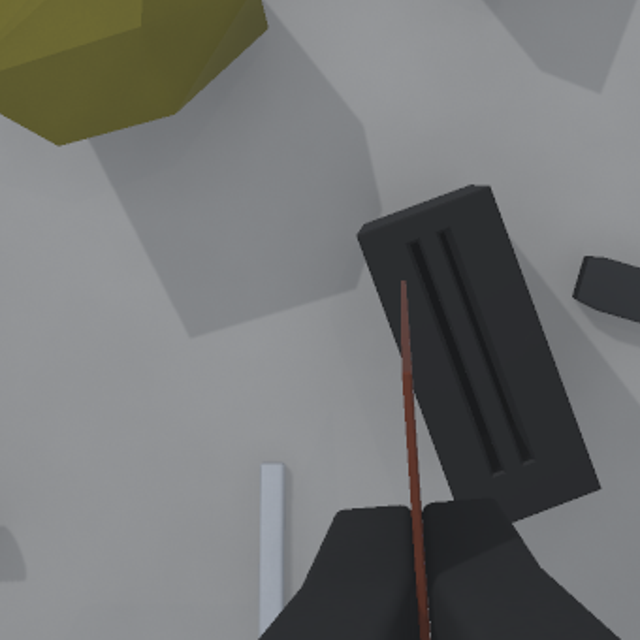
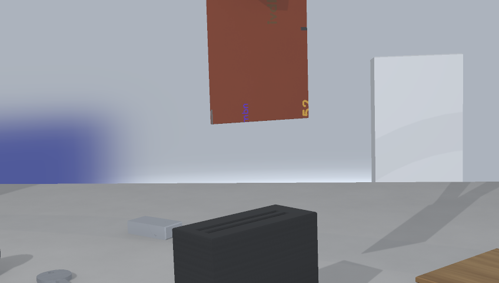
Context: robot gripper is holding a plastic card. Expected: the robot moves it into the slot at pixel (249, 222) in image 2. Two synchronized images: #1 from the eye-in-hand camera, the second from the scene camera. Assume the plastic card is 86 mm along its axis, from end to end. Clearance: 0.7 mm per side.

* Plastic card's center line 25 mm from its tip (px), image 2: (260, 70)
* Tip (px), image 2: (261, 121)
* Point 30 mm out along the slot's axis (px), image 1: (465, 384)

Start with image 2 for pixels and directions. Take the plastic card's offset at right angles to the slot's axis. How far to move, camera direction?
8.1 mm away from the camera.

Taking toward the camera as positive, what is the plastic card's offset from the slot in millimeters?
8.1 mm

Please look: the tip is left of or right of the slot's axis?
Right

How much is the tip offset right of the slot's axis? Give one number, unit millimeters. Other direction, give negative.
7.9
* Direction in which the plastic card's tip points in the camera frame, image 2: [0.03, 0.99, 0.11]
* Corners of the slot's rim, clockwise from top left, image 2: (206, 232), (284, 212), (287, 213), (208, 232)
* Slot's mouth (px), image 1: (455, 358)
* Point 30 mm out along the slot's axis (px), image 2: (247, 164)

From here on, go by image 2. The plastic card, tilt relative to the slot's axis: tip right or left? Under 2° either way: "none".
none

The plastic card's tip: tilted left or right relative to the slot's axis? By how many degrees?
0°

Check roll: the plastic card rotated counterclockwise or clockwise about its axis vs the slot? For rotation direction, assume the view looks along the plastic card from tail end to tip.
Clockwise
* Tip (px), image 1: (413, 434)
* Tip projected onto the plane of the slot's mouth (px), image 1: (409, 377)
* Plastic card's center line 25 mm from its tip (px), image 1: (416, 475)
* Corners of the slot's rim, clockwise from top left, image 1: (409, 245), (418, 242), (502, 470), (493, 473)
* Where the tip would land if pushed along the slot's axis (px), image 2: (264, 225)
